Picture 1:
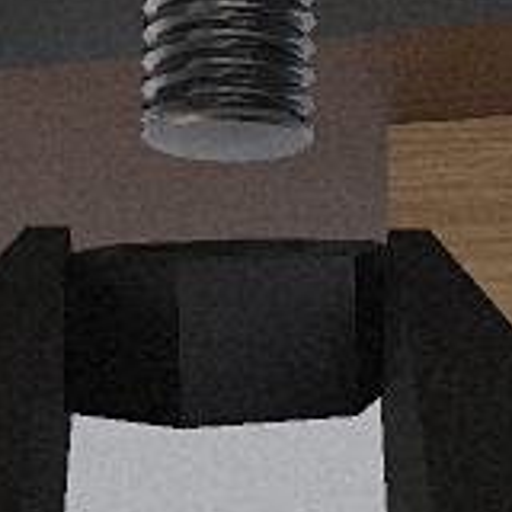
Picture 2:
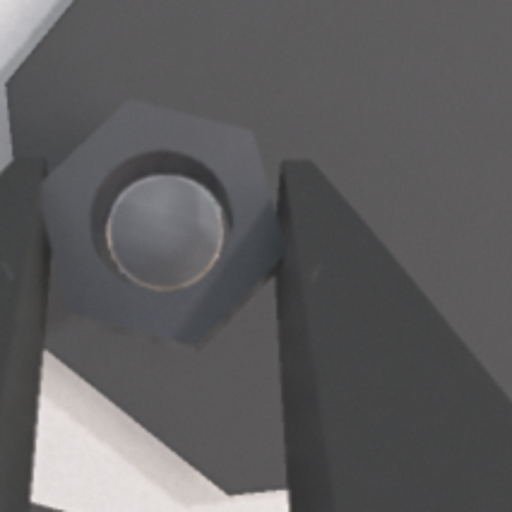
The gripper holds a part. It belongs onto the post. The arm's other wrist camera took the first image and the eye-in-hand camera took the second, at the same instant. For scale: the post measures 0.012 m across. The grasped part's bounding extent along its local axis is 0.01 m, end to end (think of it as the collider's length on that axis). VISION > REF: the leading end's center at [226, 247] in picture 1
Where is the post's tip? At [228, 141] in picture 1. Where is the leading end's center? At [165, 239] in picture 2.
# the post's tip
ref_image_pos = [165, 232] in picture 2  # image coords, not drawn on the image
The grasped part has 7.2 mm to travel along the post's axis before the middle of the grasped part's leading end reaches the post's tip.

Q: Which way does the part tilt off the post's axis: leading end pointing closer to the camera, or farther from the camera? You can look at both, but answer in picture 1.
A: closer

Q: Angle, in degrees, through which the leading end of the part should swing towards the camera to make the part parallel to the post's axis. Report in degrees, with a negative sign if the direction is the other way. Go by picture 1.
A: -14

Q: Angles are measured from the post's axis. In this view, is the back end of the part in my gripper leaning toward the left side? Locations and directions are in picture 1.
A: No

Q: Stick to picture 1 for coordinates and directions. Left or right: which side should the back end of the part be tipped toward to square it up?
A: Left
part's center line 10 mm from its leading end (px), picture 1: [230, 398]
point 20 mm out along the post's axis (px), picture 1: [224, 443]
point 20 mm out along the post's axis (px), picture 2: [165, 252]
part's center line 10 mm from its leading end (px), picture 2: [161, 220]
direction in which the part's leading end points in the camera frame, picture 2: [-0.02, 0.23, 0.97]
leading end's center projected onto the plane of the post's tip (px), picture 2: [165, 233]
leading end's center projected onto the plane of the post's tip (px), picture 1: [227, 141]

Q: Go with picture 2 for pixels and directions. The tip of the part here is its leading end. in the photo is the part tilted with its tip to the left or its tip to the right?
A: right

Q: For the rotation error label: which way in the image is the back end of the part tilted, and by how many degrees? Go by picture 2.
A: Left, 2°
